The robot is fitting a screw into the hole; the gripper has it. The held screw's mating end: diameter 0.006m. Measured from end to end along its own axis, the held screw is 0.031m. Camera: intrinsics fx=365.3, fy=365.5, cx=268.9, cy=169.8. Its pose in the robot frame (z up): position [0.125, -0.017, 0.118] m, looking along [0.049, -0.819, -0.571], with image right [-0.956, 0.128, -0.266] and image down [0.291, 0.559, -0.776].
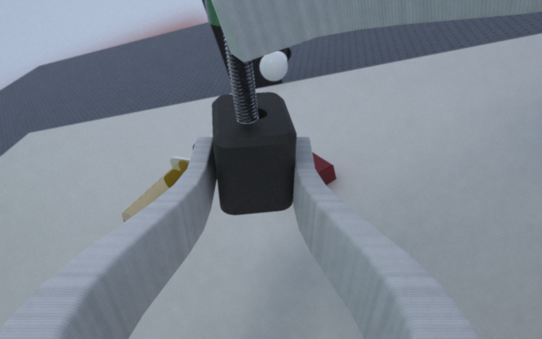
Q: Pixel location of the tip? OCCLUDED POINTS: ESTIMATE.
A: (247, 119)
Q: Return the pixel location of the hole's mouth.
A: (254, 112)
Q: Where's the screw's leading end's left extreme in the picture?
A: (236, 120)
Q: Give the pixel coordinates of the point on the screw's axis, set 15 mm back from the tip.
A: (240, 64)
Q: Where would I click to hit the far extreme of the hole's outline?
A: (253, 106)
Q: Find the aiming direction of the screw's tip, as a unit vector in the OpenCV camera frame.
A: [0.09, 0.79, 0.60]
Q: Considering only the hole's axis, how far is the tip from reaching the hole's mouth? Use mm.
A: 1.7 mm
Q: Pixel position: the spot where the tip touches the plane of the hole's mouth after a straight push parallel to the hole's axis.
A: (248, 124)
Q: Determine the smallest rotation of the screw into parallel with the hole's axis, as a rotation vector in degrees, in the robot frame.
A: [-1, -5, 0]
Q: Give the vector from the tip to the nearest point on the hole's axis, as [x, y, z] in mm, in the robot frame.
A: [-2.3, -6.8, -0.2]
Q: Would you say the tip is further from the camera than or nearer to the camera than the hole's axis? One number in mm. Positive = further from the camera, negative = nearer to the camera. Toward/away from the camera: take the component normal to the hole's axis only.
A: -7.0
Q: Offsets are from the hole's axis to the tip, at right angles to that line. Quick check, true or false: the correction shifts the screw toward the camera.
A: False
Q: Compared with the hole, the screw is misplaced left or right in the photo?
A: Left
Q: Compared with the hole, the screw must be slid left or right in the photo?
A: Right
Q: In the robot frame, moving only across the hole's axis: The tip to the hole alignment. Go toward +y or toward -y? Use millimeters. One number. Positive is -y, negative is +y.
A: 6.8
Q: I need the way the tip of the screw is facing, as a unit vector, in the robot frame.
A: [0.18, -0.04, -0.98]
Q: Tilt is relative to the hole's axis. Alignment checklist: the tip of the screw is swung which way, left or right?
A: right
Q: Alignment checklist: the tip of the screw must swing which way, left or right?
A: left
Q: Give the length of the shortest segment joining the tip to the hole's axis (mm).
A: 7.2 mm
